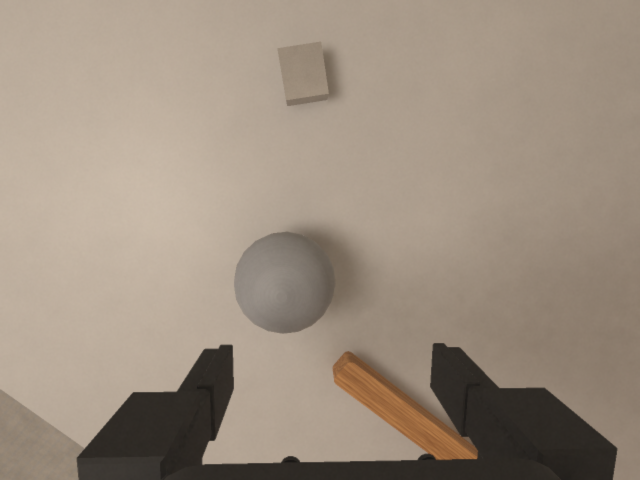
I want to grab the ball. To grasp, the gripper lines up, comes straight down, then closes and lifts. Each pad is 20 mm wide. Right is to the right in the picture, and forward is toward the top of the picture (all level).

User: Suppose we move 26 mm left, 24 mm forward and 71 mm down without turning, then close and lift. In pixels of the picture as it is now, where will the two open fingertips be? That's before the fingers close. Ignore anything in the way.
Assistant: [214, 279] and [356, 279]

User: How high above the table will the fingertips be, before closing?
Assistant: 26 mm

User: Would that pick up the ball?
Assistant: Yes

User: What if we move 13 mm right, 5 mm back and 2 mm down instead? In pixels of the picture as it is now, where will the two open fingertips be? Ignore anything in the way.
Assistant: [262, 374] and [456, 372]

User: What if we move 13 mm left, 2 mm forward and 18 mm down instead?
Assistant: [215, 345] and [395, 344]
